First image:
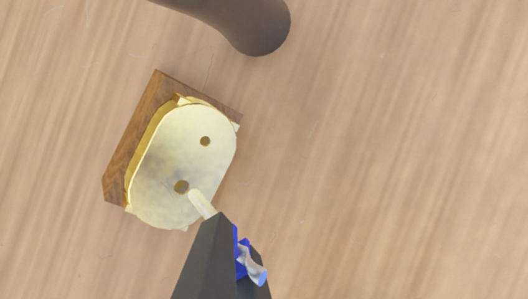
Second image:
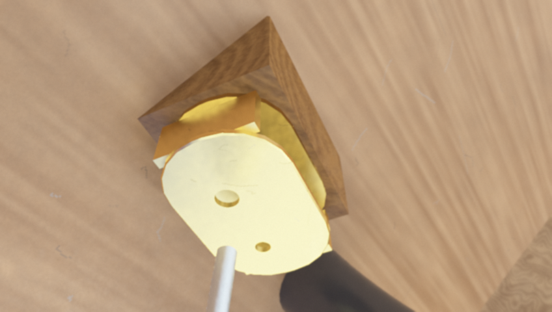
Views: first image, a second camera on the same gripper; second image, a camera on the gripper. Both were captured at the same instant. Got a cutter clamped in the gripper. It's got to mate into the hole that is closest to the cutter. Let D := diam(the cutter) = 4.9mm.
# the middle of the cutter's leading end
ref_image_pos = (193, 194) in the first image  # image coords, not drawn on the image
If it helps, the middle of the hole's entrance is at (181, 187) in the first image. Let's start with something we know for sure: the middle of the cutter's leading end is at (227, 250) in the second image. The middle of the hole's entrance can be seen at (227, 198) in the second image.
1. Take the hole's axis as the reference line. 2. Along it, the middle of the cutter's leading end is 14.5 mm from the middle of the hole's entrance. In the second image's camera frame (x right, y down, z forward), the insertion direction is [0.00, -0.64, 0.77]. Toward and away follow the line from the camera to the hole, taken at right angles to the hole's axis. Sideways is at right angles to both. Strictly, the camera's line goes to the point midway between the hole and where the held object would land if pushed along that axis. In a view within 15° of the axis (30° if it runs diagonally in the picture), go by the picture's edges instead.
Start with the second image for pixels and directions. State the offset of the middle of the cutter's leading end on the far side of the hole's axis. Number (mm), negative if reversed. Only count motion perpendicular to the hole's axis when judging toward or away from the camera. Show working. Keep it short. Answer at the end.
The second image: leading end at (227, 250), hole at (227, 198)
The first image: leading end at (193, 194), hole at (181, 187)
Let g be the gap along the axis, d the offset away from the second image's camera, and s the offset to the right in the second image
s ≈ 1.3 mm
In the second image it looks 12.1 mm out along the axis: 0.71 g + 0.7 d - 0.01 s = 12.1
In the first image it looks 2.5 mm across the axis (right is positive): 1.0 d - 0.06 s = 2.5
Solving: g = 14.5 mm, d = 2.6 mm
Final answer: 2.6
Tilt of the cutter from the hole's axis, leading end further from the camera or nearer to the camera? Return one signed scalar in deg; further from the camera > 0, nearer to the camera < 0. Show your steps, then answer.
If it were straight, the cutter would be seen about 51° from end-on
It's seen about 54° from end-on
Its tail end leans 54 - 51 = 3° further from the camera, so its leading end points nearer to the camera
Final answer: -3
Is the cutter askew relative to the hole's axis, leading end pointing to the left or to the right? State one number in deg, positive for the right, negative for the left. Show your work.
Leading end at (227, 250)
10 mm back along its center line: (221, 287)
If it were straight, that would be at (224, 285)
The difference has a component of 2.6 px to the left
At about 4.51 px/mm, that's 2.6 / 4.51 = 0.6 mm
Its tail end leans asin(0.6 / 10) = 3° that way, so its leading end points to the right
Final answer: 3
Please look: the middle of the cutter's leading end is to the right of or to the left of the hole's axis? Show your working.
Leading end at (227, 250), hole at (227, 198)
Gap along the axis ≈ 14.5 mm
Pushed straight in, it lands at (231, 206)
Its miss has a component of 5.1 px to the right
Scale that way ≈ 3.88 px/mm
Offset = 5.1 / 3.88 = 1.3 mm
Final answer: right
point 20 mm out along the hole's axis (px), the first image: (192, 206)
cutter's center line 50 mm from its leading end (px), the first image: (245, 257)
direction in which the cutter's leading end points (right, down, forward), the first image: [-0.43, -0.28, 0.86]
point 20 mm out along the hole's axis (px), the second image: (220, 261)
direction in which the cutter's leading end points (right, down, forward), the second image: [0.06, -0.68, 0.73]
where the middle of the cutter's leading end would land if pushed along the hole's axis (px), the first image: (185, 181)
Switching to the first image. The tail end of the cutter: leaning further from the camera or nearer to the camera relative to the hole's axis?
further
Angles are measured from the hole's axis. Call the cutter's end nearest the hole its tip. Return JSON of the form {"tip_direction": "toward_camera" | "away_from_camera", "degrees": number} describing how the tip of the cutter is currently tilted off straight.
{"tip_direction": "toward_camera", "degrees": 3}
